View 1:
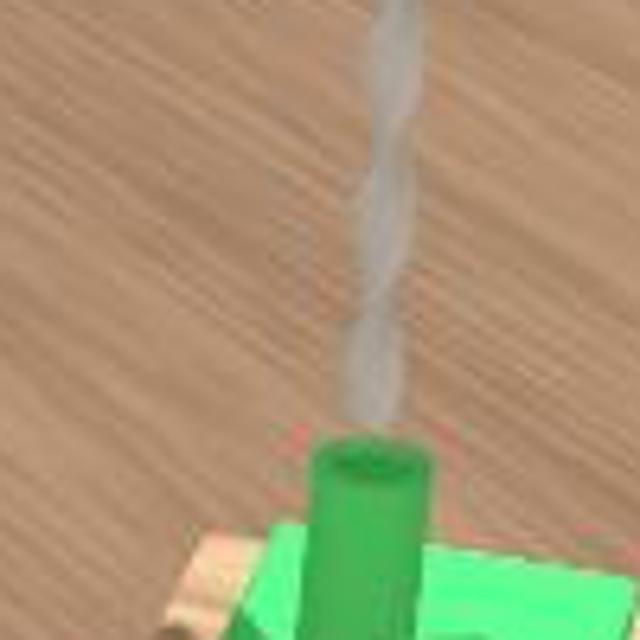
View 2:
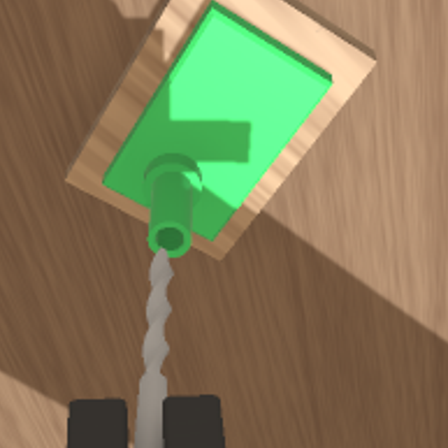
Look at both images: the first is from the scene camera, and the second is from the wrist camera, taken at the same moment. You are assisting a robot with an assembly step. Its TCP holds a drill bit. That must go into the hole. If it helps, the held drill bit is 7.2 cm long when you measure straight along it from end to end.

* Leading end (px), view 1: x=369, y=422
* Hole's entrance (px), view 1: x=373, y=463
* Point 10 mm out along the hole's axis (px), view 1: x=385, y=343
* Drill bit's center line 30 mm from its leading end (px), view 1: x=395, y=46
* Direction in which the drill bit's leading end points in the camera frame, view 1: [-0.02, 0.93, 0.36]
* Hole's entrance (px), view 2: x=169, y=240
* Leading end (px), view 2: x=163, y=257
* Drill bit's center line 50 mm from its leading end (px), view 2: x=150, y=420
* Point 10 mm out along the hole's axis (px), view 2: x=168, y=269
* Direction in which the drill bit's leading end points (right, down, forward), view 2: [0.04, -0.70, 0.71]
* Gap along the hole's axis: 4.2 mm
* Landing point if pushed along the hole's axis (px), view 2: x=163, y=245
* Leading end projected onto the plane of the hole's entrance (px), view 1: x=363, y=472

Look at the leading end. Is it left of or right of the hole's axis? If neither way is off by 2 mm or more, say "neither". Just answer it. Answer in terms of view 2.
neither

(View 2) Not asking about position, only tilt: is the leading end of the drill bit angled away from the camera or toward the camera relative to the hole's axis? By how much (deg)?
Away, 3 deg

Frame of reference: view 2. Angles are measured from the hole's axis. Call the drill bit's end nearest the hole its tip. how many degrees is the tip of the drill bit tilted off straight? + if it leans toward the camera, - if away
-3°

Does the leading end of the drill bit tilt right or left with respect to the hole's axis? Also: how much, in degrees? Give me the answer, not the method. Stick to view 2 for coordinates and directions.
Right, 1 deg

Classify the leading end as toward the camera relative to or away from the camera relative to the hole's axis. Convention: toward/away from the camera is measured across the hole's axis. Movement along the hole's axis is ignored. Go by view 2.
Away

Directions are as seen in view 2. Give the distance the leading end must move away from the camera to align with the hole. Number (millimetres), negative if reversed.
-1.5
